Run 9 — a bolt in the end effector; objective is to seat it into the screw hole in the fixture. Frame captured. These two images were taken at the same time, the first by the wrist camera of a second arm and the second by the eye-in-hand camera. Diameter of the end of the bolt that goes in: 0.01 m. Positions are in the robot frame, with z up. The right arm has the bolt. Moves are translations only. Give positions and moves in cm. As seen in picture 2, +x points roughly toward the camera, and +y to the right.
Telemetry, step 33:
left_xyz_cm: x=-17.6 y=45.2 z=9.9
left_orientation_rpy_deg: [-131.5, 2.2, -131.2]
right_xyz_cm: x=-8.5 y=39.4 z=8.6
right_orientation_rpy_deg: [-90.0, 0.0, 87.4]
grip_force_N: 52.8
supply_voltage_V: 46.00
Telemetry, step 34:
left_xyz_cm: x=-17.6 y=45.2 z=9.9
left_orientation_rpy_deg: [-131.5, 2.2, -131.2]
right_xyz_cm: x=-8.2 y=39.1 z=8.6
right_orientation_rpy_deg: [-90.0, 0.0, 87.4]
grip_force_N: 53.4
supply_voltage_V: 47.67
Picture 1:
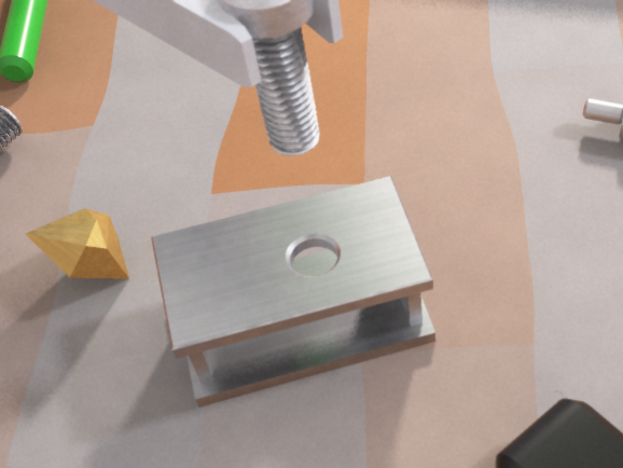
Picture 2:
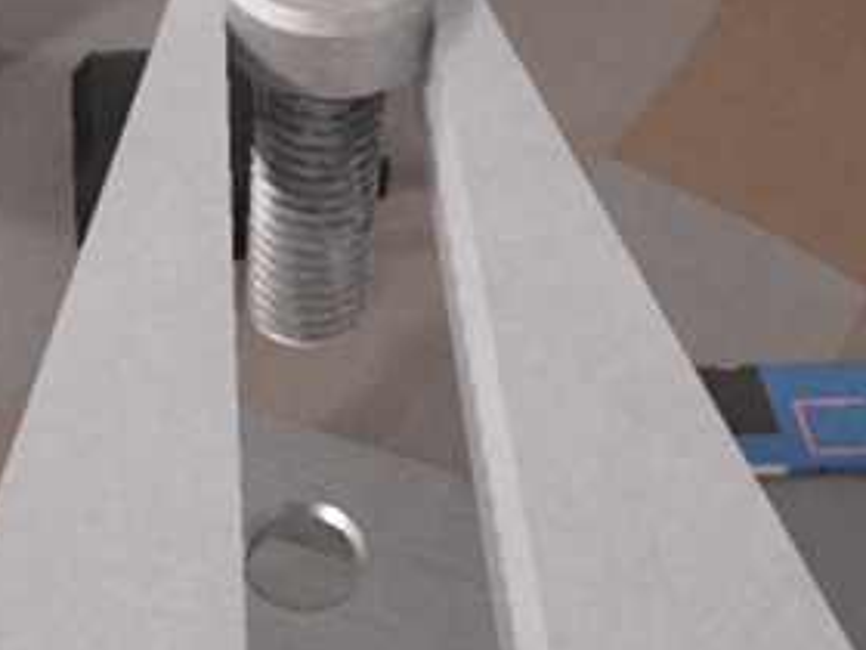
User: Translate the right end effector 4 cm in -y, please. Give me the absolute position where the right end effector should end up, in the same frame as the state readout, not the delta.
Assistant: x=-8.2 y=35.1 z=8.6
